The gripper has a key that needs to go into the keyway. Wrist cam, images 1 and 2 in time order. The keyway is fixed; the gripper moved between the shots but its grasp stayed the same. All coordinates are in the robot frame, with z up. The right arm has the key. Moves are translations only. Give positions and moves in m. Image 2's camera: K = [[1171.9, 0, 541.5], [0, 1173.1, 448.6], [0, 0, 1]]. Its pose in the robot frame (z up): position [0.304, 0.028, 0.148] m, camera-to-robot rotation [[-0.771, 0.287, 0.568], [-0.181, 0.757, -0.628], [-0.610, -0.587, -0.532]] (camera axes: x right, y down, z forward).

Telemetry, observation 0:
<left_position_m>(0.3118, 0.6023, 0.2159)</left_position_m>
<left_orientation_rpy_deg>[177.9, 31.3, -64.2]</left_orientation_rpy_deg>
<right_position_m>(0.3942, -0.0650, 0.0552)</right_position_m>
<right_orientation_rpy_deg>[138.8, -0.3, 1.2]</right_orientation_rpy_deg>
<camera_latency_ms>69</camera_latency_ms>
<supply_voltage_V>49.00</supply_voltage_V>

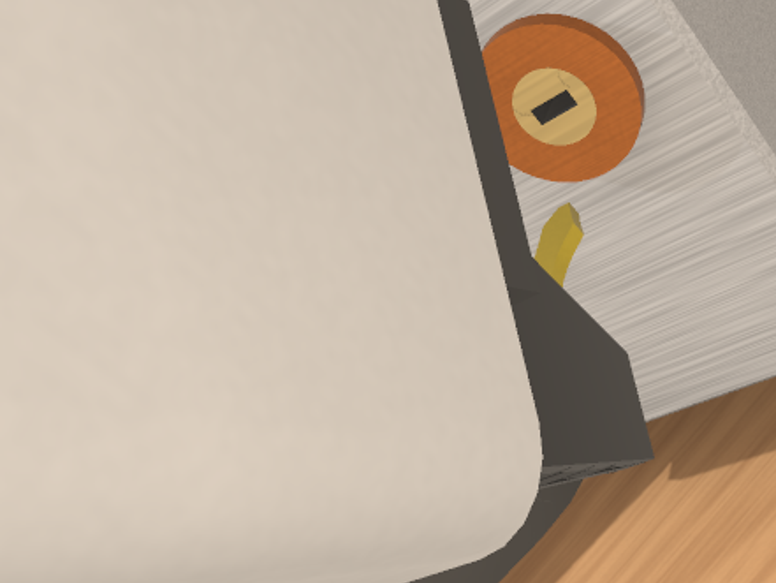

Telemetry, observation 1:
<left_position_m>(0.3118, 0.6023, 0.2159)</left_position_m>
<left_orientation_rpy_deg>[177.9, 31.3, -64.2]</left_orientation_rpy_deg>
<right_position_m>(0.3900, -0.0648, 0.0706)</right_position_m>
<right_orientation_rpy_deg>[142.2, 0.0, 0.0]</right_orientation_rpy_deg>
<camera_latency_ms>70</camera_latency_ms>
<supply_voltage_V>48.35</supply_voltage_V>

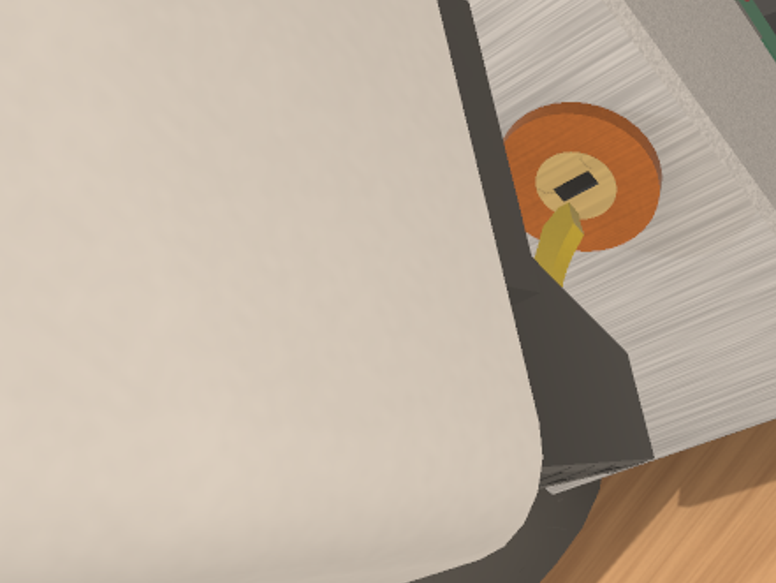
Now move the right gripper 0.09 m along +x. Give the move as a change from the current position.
(0.0900, 0.0000, 0.0000)
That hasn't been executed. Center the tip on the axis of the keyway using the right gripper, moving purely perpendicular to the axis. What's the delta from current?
(0.0000, 0.0000, -0.0001)
